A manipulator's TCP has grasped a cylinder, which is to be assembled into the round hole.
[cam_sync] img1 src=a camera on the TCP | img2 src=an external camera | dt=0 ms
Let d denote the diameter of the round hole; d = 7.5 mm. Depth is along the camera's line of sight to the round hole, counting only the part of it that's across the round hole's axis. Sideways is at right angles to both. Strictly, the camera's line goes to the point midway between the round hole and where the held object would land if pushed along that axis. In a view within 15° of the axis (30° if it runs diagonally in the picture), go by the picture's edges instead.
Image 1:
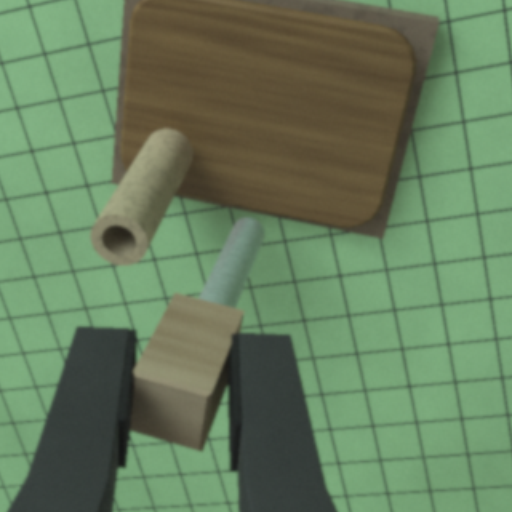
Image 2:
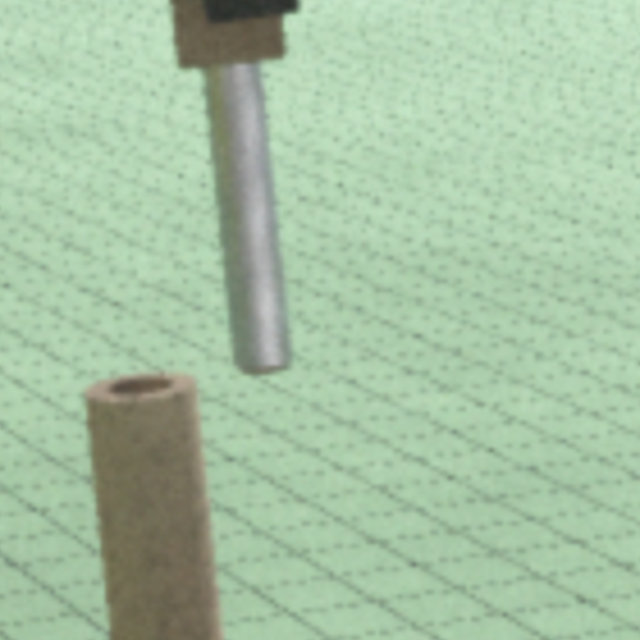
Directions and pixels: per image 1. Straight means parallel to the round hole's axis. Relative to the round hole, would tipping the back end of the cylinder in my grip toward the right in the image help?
Yes
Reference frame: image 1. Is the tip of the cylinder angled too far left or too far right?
Too far right
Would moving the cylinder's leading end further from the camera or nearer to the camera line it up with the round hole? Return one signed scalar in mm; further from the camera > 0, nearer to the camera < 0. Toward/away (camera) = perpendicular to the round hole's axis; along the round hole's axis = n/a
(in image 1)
19.7
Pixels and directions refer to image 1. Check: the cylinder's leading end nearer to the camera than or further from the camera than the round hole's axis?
nearer
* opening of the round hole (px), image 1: x=118, y=240
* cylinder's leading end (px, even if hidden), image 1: x=250, y=229
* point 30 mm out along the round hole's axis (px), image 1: x=69, y=327
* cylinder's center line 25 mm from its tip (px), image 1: x=216, y=304
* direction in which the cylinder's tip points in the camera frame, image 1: [0.26, -0.44, 0.86]
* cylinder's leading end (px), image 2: x=264, y=370
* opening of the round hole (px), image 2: x=140, y=386
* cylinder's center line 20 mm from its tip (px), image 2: x=243, y=175
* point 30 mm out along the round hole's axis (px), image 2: x=111, y=115
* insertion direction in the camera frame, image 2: [0.11, 0.99, 0.02]
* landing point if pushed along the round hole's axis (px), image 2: x=271, y=436
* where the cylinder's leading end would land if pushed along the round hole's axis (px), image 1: x=255, y=212
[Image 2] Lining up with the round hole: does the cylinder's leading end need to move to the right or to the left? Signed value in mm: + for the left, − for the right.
13.2
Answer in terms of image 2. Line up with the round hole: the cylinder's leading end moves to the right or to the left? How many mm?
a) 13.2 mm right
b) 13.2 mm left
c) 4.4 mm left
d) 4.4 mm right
b
